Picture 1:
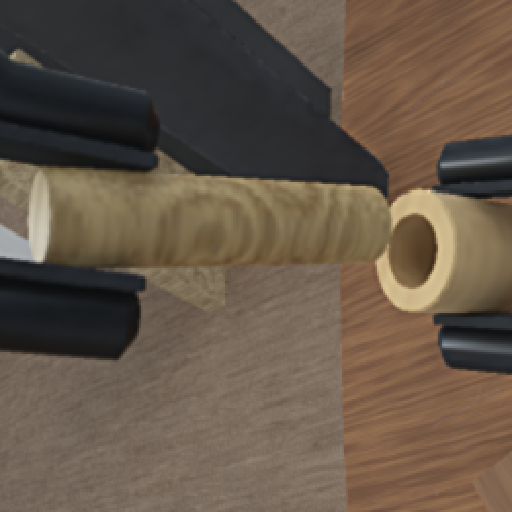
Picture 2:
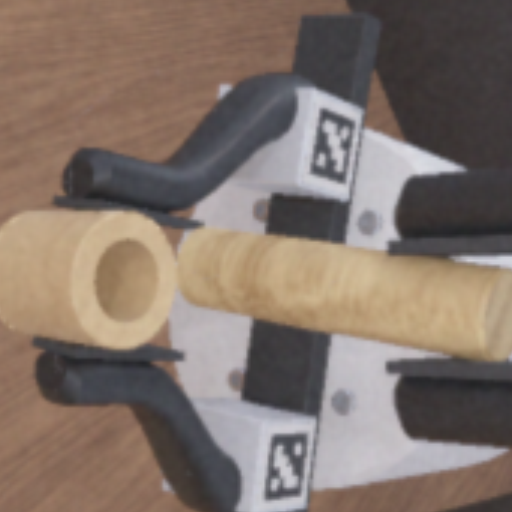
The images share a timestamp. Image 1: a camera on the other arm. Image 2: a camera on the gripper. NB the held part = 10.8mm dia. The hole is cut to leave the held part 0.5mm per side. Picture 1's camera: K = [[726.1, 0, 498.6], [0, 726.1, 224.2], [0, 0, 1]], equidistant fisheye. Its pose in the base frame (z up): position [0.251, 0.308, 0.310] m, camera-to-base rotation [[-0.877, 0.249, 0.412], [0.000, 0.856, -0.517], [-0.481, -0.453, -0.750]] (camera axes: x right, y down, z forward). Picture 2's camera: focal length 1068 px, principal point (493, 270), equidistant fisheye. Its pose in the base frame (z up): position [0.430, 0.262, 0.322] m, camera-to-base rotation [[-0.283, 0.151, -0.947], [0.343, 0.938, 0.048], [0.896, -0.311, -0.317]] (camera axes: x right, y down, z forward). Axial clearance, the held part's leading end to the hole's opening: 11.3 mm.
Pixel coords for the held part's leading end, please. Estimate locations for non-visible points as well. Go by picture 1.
(369, 225)

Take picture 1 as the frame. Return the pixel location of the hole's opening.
(412, 250)

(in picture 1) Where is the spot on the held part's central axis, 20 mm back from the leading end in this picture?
(247, 222)

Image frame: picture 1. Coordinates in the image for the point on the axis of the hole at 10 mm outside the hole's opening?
(360, 246)

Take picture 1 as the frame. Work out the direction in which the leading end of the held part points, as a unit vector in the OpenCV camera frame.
[0.64, 0.02, 0.77]

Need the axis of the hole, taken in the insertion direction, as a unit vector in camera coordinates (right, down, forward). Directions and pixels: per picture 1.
[0.67, 0.09, 0.74]

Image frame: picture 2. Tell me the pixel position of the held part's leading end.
(201, 266)

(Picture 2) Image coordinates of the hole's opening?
(127, 280)

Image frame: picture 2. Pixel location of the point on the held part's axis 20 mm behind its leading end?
(316, 285)

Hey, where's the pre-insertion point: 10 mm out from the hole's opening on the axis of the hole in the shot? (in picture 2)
(173, 284)

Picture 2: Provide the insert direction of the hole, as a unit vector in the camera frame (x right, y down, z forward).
[-0.85, -0.04, 0.53]

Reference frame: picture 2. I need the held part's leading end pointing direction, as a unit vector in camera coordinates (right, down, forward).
[-0.87, -0.12, 0.49]

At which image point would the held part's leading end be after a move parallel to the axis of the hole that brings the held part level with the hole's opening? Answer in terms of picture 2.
(148, 263)

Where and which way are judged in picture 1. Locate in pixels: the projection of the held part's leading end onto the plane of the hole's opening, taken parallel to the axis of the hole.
(428, 231)

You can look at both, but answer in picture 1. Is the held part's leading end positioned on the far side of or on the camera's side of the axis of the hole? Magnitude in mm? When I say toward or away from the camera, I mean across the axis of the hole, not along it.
3.3 mm to the camera's side

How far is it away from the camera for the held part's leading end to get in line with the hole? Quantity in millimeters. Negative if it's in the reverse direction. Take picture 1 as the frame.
3.3

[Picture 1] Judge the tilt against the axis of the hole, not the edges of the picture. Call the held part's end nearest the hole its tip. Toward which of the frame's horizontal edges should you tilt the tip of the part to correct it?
Toward the bottom edge

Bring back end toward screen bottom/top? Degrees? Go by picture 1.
Toward screen top, 4°

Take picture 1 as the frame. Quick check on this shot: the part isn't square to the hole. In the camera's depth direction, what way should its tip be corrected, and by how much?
Toward the camera, 3°

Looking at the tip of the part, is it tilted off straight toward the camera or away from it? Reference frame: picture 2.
Toward

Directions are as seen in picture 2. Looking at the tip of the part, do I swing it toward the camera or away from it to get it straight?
Away
